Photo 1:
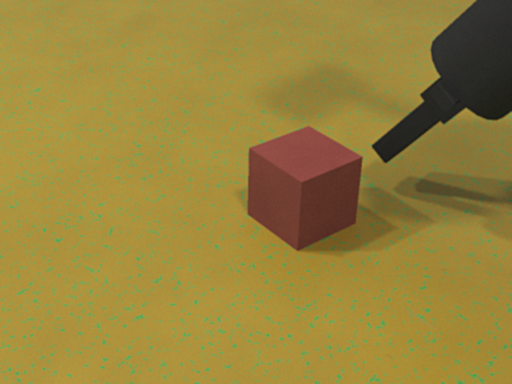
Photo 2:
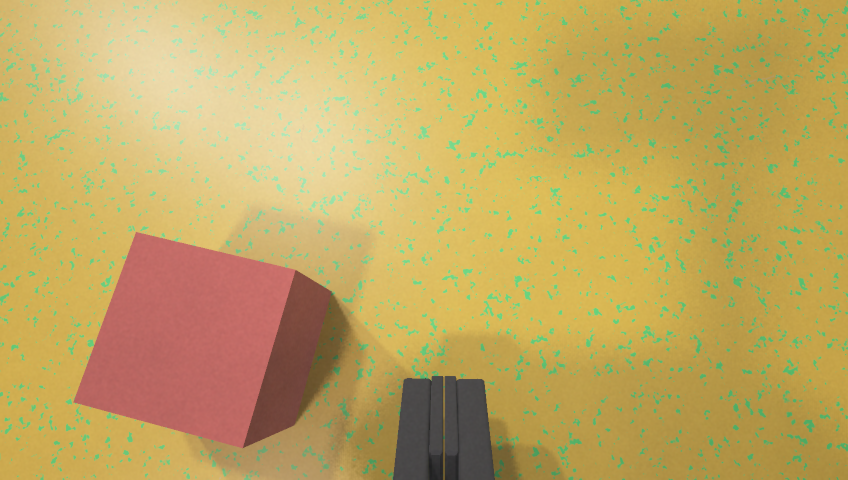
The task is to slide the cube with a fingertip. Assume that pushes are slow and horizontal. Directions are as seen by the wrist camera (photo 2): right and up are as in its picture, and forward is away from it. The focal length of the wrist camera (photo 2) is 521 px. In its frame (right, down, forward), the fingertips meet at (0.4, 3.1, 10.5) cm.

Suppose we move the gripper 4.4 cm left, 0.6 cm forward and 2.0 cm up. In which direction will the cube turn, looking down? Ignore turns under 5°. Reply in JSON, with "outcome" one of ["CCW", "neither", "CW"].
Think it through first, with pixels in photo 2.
The push goes from (443, 394) to (238, 291).
In photo 2, it goes mostly left.
The center of mass is at (223, 338).
The push's line passes above the center of mass.
Pushing left, above the center of mass, turns it counterclockwise.
Answer: {"outcome": "CCW"}

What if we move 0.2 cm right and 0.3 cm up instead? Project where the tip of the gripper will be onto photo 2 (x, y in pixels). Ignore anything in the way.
(451, 379)

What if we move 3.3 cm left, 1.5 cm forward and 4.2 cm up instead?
(296, 191)

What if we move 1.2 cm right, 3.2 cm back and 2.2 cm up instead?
(536, 305)
